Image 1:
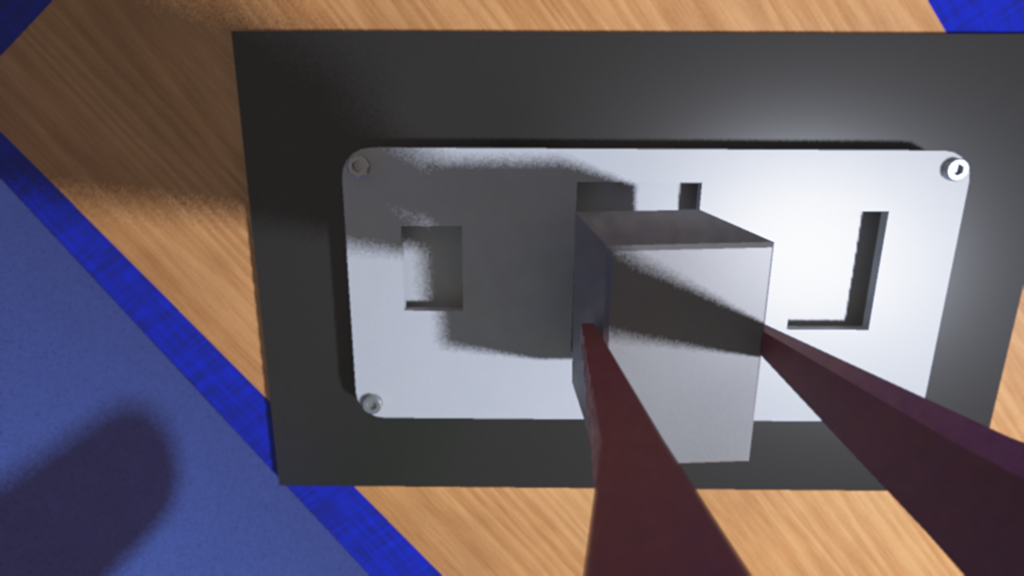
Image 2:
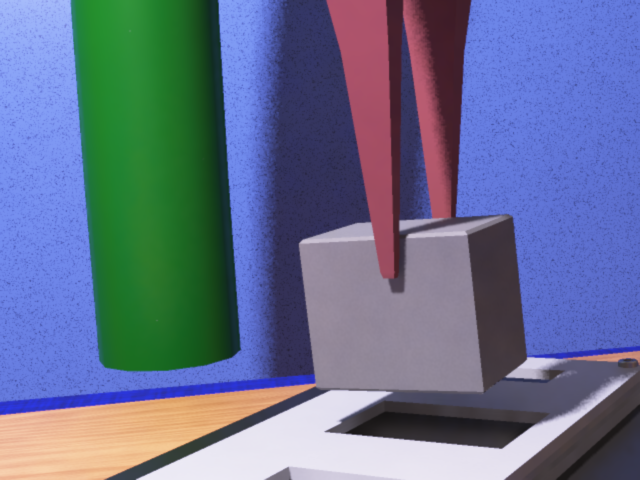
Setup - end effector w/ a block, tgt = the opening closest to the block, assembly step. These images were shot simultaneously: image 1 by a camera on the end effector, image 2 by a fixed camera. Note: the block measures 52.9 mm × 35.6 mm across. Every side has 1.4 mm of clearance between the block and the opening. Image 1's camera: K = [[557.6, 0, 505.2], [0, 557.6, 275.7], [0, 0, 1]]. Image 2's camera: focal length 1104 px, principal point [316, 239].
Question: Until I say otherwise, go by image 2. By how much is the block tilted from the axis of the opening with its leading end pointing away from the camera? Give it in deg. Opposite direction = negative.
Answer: 1

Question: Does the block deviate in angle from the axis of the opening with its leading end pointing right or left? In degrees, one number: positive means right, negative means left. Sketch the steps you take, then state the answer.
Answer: Leading end at [422, 376]
30 mm back along its center line: [411, 277]
If it were straight, that would be at [416, 276]
The difference has a component of 4.9 px left
At about 3.4 px/mm, that's 4.9 / 3.4 = 1.4 mm
Its back end leans asin(1.4 / 30) = 3° that way, so its leading end points right
Answer: 3

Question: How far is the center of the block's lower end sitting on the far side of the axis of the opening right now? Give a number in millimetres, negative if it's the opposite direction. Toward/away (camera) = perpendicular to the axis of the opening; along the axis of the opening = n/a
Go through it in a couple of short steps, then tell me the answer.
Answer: Image 2: leading end at [422, 376], opening at [437, 422]
Image 1: leading end at [632, 298], opening at [634, 270]
Let g be the gap along the axis, d the offset away from image 2's camera, and s the offset to the right in image 2
s ≈ -3.5 mm
In image 2 it looks 13.7 mm out along the axis: 0.97 g + 0.26 d = 13.7
In image 1 it looks -5.9 mm across the axis (right is positive): -0.95 d + 0.31 s = -5.9
Solving: g = 12.8 mm, d = 5.1 mm
Answer: 5.1

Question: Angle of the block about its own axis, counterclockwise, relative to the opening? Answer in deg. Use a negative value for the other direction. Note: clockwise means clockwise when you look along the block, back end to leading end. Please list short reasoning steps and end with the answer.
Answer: Across its leading end, its midline runs from [347, 375] to [503, 378]
Matched to the opening, that would run from [348, 374] to [503, 378]
So it's rolled about 1° counterclockwise
Answer: 1
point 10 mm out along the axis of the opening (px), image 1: [641, 278]
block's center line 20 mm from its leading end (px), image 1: [651, 321]
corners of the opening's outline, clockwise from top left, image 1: [576, 181], [702, 182], [687, 352], [570, 352]
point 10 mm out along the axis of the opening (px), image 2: [435, 389]
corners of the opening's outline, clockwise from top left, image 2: [323, 432], [384, 400], [550, 413], [502, 449]
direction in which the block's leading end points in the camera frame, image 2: [0.12, 0.99, 0.11]
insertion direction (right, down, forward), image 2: [0.07, 0.99, 0.09]
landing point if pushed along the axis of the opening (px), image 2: [425, 418]
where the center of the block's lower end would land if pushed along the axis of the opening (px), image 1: [623, 286]

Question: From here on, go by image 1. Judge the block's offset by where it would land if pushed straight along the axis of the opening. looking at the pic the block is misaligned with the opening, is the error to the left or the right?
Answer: to the left

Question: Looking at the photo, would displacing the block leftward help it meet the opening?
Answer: No

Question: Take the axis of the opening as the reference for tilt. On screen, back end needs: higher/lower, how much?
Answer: Higher, 2°

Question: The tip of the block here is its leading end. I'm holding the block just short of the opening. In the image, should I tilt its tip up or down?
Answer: Down
